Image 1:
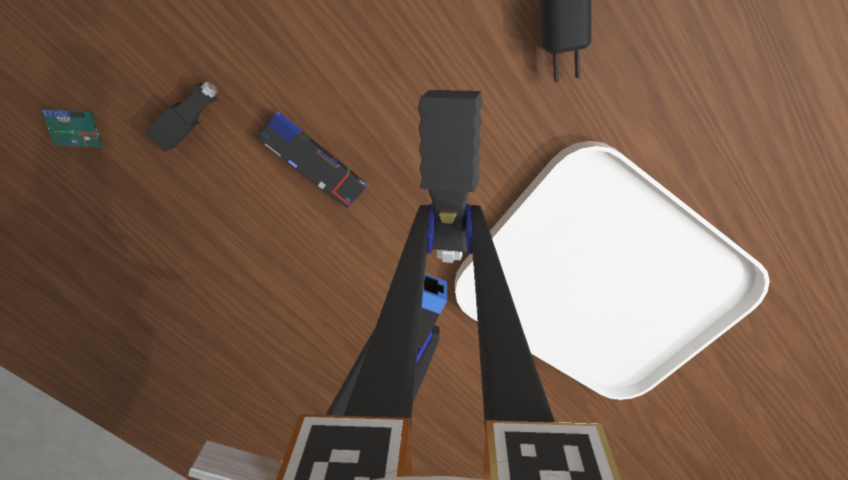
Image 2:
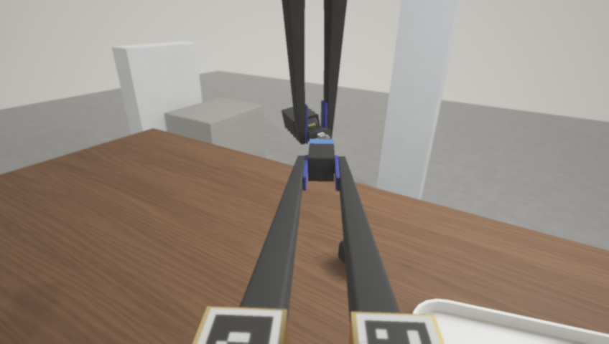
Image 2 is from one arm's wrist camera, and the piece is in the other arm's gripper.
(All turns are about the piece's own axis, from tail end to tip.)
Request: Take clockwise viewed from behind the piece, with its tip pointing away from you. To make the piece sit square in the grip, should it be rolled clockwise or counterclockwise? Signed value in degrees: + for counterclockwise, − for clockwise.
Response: 9.7
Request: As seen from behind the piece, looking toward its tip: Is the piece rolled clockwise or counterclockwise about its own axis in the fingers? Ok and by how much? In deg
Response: Clockwise, 9.7°
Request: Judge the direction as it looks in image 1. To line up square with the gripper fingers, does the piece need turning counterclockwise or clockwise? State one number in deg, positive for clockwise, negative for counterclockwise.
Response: -9.7
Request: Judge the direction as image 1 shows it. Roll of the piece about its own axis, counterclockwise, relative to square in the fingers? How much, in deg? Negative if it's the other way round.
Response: -9.7
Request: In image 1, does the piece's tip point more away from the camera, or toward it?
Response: Away
